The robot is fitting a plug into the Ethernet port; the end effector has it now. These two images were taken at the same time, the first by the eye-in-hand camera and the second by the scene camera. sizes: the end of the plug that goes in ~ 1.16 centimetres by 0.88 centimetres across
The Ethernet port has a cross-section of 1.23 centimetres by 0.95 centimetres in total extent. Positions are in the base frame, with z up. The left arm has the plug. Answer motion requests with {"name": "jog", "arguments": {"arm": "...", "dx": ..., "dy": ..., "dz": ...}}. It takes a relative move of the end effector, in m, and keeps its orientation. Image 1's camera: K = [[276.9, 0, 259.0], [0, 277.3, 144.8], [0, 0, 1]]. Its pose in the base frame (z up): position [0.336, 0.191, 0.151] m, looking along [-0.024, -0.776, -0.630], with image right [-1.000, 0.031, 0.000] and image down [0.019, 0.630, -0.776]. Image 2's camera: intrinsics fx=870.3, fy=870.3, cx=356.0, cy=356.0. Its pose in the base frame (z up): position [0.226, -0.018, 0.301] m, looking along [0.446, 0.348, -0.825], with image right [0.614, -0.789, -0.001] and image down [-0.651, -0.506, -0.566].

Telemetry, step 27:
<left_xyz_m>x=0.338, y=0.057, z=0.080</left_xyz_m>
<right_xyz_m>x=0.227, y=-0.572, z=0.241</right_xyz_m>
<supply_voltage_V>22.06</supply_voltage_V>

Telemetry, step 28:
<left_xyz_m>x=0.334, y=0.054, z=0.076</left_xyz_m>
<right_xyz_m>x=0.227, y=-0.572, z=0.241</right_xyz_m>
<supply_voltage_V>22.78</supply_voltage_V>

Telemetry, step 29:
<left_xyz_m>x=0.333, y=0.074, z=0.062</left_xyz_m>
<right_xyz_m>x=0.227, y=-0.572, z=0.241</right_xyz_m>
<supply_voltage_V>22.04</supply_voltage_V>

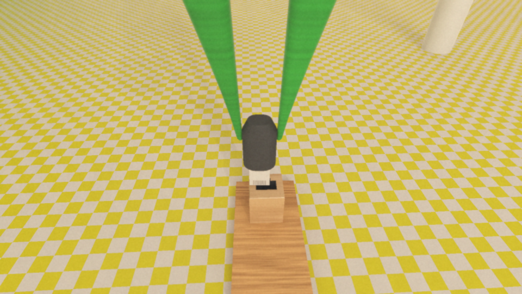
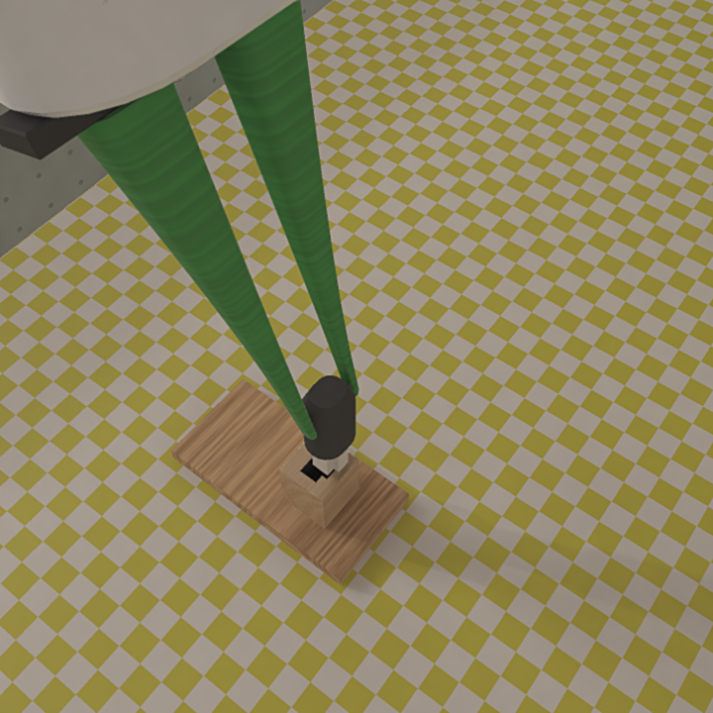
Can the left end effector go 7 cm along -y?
{"name": "jog", "arguments": {"arm": "left", "dx": 0.000, "dy": -0.070, "dz": 0.000}}

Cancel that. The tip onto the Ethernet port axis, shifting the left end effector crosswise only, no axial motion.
{"name": "jog", "arguments": {"arm": "left", "dx": -0.004, "dy": 0.002, "dz": 0.000}}

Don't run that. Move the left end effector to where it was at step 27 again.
{"name": "jog", "arguments": {"arm": "left", "dx": 0.005, "dy": -0.017, "dz": 0.018}}
